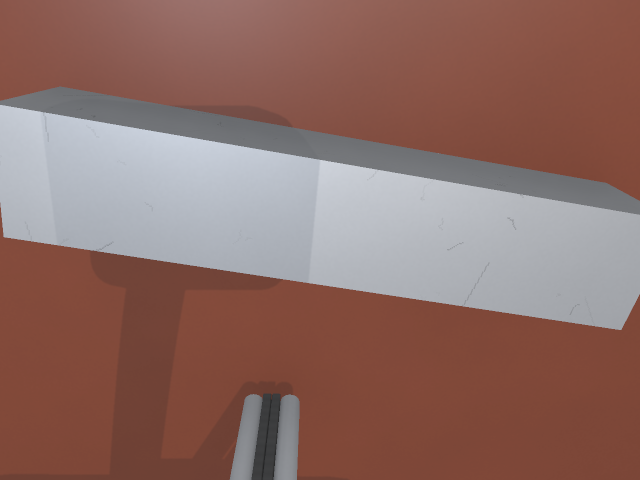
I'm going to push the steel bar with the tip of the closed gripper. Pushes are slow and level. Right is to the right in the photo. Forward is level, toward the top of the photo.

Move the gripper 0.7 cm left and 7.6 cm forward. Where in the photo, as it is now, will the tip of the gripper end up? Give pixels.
(225, 133)

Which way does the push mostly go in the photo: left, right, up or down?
up

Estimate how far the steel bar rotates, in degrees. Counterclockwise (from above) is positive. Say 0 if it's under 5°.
-25

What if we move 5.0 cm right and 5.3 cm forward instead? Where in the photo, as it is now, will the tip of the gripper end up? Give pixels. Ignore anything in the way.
(477, 232)

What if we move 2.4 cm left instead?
(184, 408)

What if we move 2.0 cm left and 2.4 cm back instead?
(210, 471)

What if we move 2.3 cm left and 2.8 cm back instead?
(200, 479)

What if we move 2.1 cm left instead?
(196, 408)
